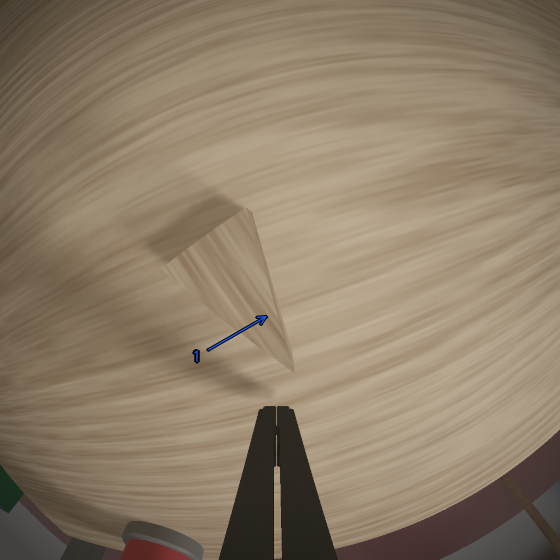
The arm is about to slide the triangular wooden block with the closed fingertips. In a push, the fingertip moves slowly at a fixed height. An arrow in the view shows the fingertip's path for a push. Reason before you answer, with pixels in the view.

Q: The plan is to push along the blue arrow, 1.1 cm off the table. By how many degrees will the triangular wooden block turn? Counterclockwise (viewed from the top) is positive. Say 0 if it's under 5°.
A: Center of mass: [237, 280]
Path: [208, 349] to [265, 316]
Looking along the push, its line passes 2.1 cm right of the center of mass.
Pushing on the right turns it counterclockwise.
Answer: 27
